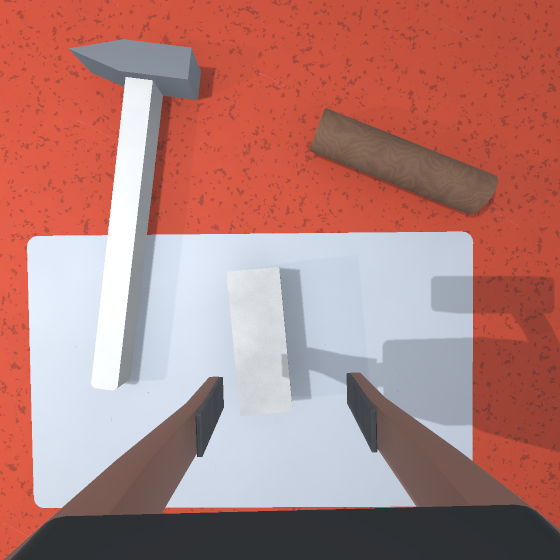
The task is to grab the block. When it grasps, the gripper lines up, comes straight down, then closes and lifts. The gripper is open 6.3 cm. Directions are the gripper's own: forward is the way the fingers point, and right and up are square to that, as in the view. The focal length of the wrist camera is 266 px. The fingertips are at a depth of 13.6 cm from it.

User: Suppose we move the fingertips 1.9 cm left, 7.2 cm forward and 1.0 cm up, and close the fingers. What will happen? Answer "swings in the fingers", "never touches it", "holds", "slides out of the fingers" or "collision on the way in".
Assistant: holds

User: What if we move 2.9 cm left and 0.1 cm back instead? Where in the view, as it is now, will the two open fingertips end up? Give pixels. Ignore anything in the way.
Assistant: [165, 393] and [289, 390]

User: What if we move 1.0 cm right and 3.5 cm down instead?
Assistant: [245, 459] and [367, 455]

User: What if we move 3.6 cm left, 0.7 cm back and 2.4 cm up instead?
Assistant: [145, 351] and [275, 347]

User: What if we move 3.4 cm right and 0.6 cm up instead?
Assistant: [290, 378] and [413, 375]

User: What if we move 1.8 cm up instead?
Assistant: [222, 357] and [345, 354]

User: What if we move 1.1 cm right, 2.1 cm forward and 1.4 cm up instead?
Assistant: [249, 351] and [356, 348]

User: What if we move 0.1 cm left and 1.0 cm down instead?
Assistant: [222, 411] and [345, 408]
